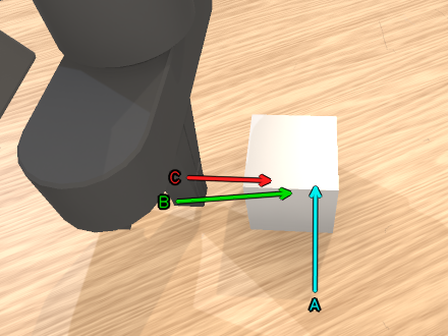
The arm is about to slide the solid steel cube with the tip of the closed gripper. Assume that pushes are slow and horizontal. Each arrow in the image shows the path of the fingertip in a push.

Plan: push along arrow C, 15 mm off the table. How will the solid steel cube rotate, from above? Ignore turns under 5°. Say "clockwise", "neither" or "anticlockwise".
neither

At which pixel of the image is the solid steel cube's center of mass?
(292, 173)

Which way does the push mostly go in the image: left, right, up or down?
right
